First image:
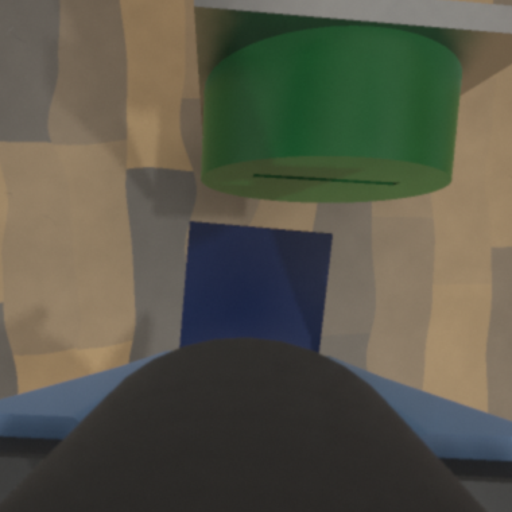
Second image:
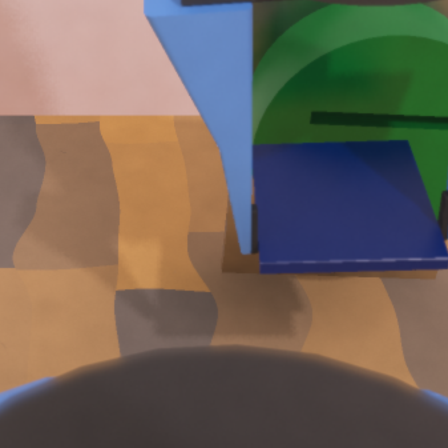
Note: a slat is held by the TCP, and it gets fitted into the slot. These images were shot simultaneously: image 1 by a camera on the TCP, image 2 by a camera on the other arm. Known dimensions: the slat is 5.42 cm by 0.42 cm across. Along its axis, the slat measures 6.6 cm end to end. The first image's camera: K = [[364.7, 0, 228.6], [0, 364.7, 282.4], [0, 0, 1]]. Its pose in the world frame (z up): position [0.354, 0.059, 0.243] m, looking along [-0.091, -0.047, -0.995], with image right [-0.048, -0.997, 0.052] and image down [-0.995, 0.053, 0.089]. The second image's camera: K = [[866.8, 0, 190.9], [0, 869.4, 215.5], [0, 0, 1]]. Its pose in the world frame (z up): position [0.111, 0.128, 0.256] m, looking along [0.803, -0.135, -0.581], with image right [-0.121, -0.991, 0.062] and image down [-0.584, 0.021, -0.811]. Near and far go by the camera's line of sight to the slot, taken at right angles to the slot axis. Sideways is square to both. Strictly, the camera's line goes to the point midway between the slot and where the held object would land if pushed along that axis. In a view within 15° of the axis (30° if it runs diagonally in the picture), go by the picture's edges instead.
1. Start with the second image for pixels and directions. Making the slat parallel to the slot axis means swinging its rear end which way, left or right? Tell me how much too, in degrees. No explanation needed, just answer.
Right, 2 deg
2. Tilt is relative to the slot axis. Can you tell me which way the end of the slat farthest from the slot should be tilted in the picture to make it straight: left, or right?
Right
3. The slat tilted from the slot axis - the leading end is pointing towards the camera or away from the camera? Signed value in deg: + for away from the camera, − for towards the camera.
1
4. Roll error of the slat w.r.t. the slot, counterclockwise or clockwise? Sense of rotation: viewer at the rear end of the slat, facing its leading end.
Counterclockwise
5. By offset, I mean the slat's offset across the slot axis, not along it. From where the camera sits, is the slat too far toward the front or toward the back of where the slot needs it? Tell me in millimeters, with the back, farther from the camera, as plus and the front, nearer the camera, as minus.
-9.9 mm
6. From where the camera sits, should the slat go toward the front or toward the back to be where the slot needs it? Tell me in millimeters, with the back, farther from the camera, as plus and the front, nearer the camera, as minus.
+9.9 mm
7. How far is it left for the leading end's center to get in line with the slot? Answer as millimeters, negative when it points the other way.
-21.6
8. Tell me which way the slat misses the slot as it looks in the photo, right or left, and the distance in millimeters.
Left, 21.6 millimeters
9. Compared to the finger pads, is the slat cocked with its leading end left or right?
Right
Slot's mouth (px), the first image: (325, 179)
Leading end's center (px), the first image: (260, 227)
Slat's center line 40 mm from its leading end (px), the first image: (250, 330)
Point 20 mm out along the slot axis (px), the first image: (322, 232)
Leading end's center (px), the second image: (328, 147)
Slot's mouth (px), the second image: (385, 120)
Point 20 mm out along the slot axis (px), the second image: (396, 149)
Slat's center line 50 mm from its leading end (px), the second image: (347, 232)
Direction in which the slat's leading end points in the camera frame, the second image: [0.02, -0.58, 0.81]
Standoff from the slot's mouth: 19.2 mm
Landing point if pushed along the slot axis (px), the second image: (320, 119)
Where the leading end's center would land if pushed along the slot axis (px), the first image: (263, 176)
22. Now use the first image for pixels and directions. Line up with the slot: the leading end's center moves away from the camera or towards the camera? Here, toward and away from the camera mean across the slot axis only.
Away
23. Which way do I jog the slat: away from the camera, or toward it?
away
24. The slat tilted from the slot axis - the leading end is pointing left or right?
Right
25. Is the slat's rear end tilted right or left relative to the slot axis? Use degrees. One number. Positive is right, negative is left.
-2
